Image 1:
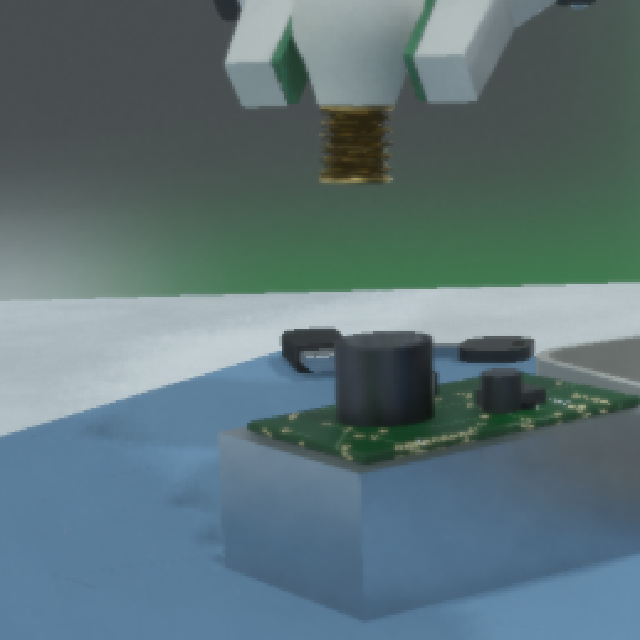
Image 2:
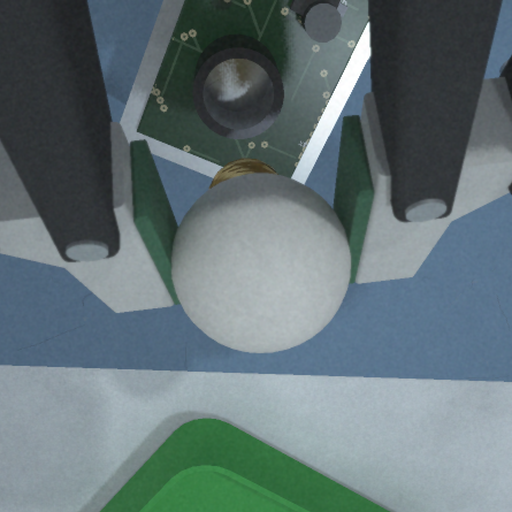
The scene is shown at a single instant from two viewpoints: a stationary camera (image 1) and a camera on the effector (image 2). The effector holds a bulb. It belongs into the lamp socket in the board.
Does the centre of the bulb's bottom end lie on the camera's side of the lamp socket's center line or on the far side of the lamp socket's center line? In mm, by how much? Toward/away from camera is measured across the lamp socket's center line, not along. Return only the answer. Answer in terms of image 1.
Camera's side, 8 mm

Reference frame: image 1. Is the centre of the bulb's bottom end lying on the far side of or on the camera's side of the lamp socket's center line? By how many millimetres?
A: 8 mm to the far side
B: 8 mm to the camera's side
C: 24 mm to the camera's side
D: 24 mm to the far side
B

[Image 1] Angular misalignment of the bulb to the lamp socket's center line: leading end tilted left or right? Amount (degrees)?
Left, 3.5°

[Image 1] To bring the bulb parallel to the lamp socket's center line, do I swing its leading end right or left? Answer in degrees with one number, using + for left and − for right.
-3.5

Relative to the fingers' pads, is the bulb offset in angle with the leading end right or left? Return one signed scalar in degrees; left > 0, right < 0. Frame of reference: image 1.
2.1

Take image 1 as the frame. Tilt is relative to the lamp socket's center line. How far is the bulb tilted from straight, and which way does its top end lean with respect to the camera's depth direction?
2.7 degrees, top end away from the camera

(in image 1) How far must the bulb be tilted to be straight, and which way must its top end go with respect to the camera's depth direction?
2.7 degrees, top end toward the camera

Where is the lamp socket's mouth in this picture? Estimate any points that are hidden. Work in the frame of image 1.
(383,340)

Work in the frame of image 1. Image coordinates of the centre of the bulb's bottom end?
(354,181)

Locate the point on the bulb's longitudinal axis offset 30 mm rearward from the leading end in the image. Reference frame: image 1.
(359,13)

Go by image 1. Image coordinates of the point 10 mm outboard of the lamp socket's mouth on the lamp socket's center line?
(381,288)

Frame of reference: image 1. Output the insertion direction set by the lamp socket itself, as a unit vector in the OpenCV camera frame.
[0.07, 0.95, 0.29]

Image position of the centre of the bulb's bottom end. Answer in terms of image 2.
(246,195)

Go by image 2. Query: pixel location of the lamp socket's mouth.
(238,94)

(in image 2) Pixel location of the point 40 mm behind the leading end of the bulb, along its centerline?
(268,298)

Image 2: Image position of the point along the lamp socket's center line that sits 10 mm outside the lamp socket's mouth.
(240,108)

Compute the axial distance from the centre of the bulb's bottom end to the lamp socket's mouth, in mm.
31 mm

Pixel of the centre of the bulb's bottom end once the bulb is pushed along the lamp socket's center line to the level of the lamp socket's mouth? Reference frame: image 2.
(241,139)

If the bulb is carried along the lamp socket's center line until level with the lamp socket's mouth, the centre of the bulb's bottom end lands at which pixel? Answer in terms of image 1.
(360,349)
